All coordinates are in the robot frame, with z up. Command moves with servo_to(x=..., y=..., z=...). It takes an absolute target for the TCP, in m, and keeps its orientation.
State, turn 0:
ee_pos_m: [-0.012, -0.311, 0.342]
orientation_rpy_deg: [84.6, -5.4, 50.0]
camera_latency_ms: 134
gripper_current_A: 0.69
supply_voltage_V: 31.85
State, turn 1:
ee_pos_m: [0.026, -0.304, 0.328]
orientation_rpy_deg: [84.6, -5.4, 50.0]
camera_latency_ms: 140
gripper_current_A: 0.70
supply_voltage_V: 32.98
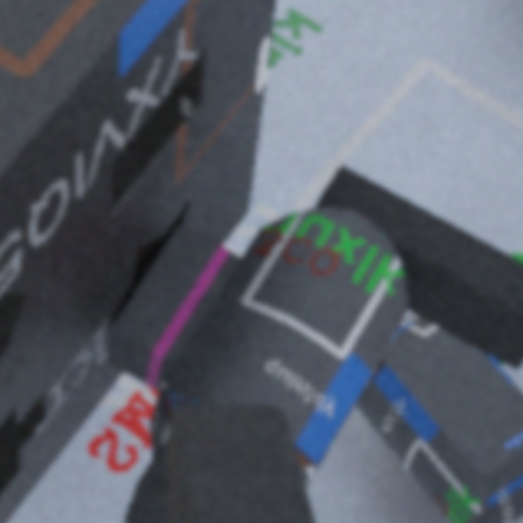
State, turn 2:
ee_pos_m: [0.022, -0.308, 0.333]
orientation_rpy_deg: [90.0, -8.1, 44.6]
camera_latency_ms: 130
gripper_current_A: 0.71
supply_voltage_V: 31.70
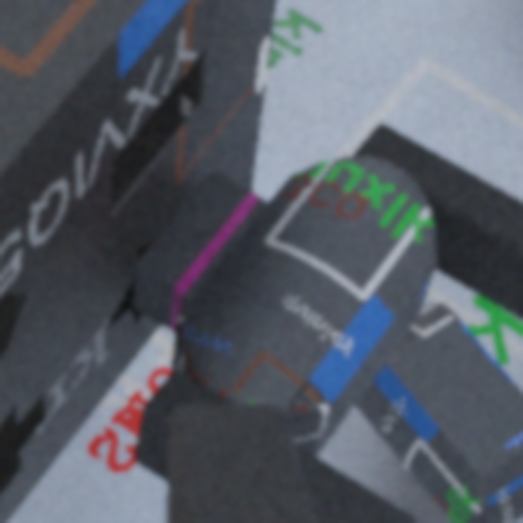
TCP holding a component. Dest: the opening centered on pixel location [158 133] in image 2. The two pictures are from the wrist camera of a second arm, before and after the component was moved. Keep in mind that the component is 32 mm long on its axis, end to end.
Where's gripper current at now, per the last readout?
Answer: 0.71 A

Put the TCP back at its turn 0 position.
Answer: servo_to(x=-0.012, y=-0.311, z=0.342)
